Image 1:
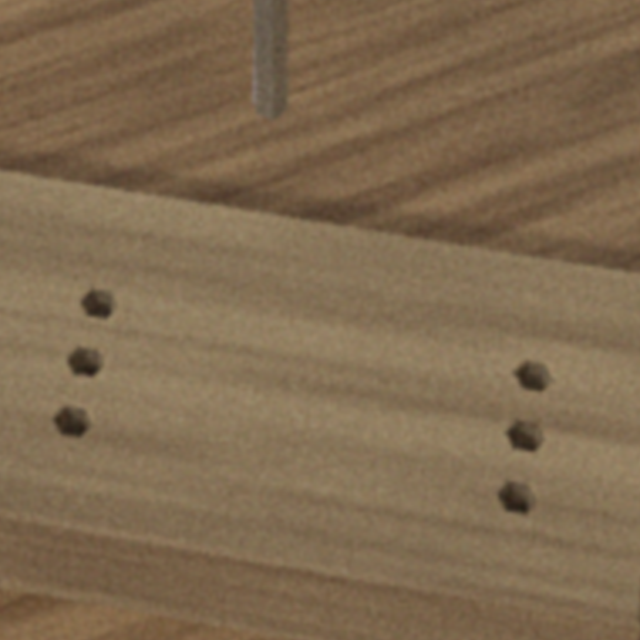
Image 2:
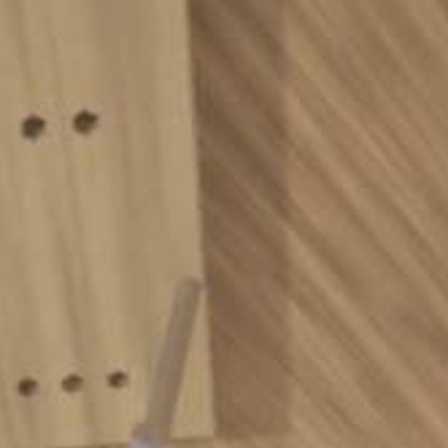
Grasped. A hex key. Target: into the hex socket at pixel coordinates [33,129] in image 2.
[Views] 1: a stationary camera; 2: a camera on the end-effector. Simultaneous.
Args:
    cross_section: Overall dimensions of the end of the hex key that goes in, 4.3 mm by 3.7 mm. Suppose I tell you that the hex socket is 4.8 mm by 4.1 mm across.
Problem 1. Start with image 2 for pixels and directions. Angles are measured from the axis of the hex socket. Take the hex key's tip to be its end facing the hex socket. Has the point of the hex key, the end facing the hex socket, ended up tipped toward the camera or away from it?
Away from it
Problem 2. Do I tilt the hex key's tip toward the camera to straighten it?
Yes.
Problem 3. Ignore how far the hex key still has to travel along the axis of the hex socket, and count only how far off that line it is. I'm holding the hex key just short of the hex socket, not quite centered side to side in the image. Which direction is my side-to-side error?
Rightward.
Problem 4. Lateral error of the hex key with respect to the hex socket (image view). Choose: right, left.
Right
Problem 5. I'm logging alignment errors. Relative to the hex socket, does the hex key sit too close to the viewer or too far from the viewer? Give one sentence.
It sits too far from the viewer.
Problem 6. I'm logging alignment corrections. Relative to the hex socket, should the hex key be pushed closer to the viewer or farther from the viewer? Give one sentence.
It should be pushed closer to the viewer.
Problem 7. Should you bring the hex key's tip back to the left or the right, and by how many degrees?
The left, 9°
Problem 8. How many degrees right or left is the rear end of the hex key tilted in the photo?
9° left.
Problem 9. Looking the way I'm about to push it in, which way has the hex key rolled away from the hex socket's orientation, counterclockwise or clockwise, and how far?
Clockwise, 14°.
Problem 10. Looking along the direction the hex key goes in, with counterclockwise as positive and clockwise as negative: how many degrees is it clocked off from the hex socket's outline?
-14°
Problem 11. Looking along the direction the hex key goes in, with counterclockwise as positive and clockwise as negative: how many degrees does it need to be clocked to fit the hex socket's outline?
14°
